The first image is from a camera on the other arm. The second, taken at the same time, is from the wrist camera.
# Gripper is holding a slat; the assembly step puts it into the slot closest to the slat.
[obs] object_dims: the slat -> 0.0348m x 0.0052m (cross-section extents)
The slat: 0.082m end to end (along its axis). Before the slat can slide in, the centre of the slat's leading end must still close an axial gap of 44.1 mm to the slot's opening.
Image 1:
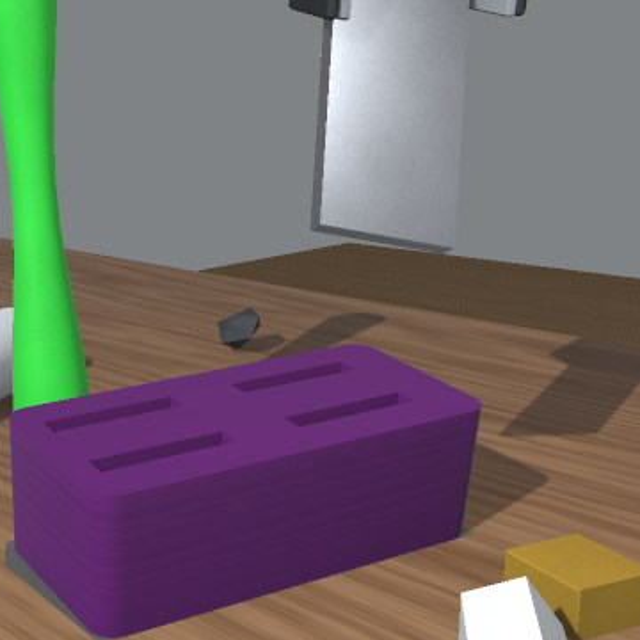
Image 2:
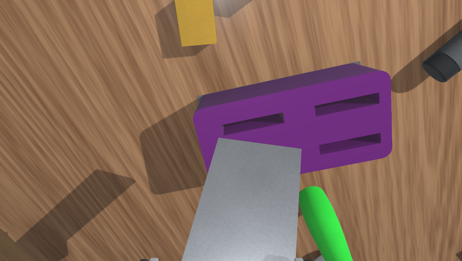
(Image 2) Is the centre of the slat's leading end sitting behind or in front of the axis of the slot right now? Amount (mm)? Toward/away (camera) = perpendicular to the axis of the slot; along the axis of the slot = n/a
in front, 5 mm
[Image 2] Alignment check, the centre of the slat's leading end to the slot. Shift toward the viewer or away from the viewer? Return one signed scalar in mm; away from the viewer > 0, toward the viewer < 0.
5
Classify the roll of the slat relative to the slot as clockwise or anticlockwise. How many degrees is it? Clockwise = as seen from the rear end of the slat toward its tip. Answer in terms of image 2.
clockwise, 13 degrees
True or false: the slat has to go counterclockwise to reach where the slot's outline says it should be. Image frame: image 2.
True.
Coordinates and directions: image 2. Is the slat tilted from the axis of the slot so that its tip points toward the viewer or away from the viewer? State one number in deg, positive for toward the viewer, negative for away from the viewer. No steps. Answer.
26
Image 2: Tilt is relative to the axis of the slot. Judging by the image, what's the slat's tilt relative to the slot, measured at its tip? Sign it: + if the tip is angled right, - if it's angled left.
20°
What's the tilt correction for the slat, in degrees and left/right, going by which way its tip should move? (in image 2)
20° left
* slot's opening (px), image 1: (350, 409)
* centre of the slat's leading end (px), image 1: (383, 240)
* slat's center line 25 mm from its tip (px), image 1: (389, 134)
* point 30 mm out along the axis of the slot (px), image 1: (362, 293)
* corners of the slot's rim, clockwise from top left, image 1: (284, 417), (398, 392), (415, 400), (299, 427)
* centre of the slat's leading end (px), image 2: (258, 146)
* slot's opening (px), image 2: (252, 124)
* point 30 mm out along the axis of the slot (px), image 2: (258, 144)
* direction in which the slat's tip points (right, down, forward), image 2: [0.20, -0.75, 0.63]
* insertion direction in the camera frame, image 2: [-0.01, -0.34, 0.94]
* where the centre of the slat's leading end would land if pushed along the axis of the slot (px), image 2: (250, 116)
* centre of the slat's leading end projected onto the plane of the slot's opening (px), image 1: (364, 415)
